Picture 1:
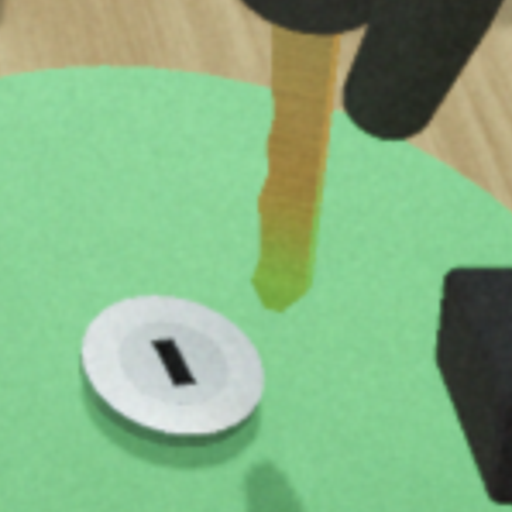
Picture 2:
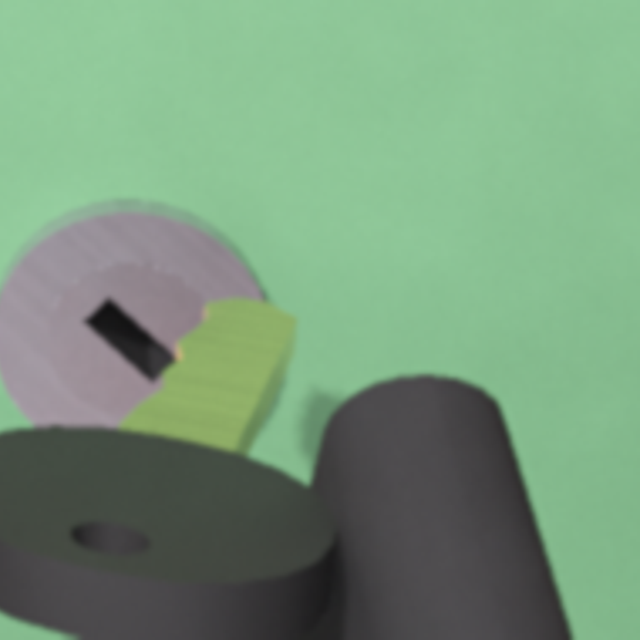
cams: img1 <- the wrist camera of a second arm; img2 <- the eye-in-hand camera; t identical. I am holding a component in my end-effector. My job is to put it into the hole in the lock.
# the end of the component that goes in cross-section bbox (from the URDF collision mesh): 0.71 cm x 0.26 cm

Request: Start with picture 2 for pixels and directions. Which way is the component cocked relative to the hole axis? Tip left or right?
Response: Right
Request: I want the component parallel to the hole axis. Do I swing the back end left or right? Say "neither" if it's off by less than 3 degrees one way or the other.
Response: Right
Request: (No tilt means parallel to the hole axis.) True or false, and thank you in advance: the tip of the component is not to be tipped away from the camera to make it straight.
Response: True
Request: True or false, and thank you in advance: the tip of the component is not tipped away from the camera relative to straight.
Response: False
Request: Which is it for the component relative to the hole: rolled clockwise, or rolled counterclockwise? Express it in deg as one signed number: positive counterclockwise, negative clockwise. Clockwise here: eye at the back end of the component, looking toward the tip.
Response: 40
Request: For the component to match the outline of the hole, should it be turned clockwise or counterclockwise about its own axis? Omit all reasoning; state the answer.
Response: Clockwise
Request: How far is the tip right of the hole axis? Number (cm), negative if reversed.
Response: 0.91
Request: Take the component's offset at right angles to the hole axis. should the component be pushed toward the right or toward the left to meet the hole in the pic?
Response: toward the left
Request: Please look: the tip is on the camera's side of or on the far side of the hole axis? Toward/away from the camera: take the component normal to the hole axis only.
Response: Camera's side
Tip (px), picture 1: (276, 306)
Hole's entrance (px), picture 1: (173, 362)
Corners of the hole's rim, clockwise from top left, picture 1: (149, 340), (172, 337), (197, 384), (174, 388)
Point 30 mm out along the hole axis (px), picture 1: (234, 171)
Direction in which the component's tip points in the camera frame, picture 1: [-0.03, 0.89, 0.46]
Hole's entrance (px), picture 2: (130, 340)
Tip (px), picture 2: (251, 316)
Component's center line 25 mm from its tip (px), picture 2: (193, 420)
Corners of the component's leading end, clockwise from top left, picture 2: (238, 297), (267, 302), (264, 336), (235, 331)
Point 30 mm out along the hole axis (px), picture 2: (151, 563)
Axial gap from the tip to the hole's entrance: 0.88 cm
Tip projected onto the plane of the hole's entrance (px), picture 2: (239, 263)
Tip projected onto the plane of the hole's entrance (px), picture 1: (258, 357)
